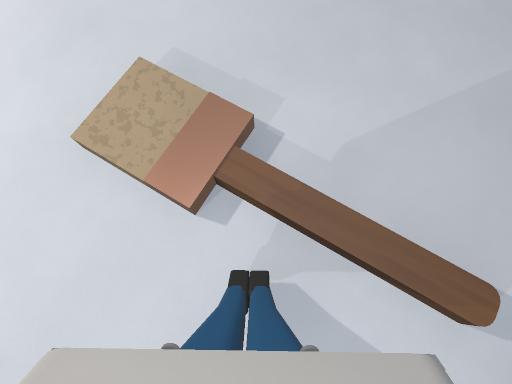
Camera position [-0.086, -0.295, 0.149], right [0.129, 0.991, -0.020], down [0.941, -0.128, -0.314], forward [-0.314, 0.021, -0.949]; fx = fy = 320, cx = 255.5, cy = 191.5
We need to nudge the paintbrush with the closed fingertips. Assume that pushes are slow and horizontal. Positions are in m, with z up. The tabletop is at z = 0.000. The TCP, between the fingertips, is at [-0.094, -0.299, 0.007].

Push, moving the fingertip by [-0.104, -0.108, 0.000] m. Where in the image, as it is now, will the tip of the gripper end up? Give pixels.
[20, 104]

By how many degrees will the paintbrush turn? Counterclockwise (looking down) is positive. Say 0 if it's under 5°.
0
